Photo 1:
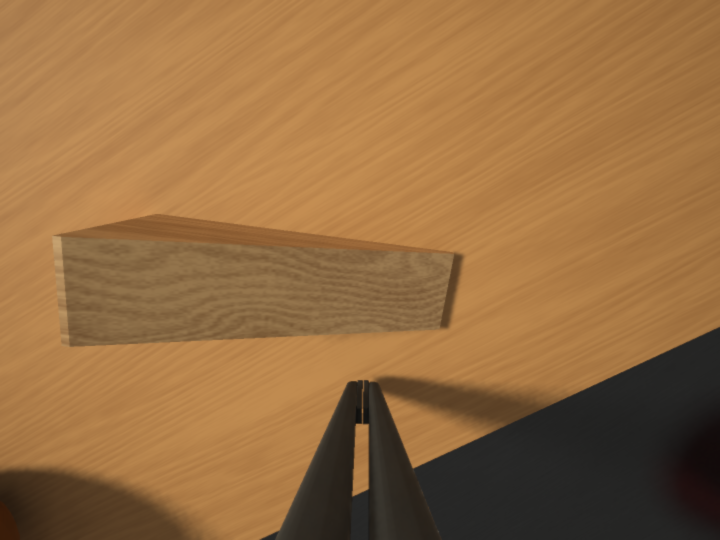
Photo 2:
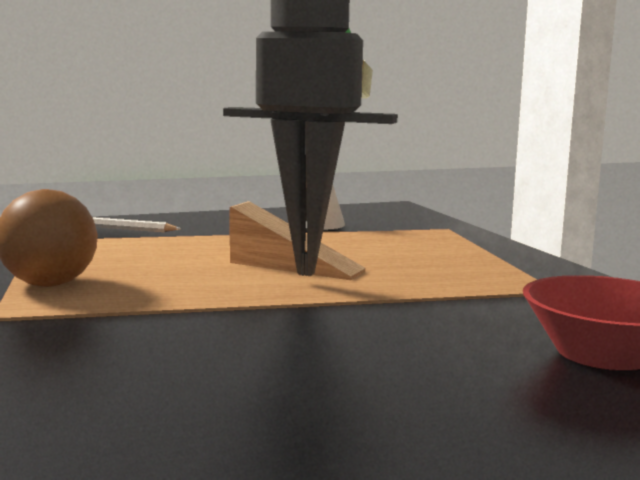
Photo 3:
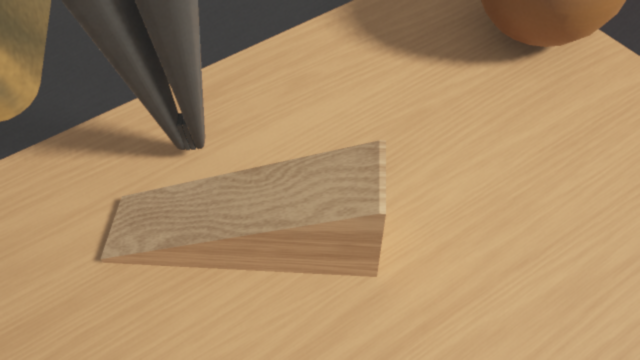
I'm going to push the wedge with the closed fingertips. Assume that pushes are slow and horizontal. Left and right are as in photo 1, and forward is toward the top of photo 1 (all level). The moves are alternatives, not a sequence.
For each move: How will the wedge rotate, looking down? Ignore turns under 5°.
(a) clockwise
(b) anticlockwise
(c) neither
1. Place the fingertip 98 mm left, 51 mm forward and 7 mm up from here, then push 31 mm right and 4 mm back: c
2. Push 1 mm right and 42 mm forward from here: b
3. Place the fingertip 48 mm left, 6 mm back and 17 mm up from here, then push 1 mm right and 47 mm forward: a
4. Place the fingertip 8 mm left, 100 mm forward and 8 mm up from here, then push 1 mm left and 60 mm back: a
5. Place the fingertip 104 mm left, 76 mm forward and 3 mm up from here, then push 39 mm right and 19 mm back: c
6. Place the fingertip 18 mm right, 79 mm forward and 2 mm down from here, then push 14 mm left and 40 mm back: a
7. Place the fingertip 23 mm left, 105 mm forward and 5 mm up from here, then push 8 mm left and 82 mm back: a
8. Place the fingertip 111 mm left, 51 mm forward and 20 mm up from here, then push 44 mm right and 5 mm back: c
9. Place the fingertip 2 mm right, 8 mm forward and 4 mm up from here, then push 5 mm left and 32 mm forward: b
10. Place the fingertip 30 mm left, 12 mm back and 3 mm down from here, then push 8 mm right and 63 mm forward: b
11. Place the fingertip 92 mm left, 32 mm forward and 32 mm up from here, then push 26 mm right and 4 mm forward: c
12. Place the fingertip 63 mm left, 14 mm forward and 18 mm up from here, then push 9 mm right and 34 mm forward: a
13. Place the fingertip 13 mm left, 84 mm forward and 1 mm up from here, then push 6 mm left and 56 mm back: a
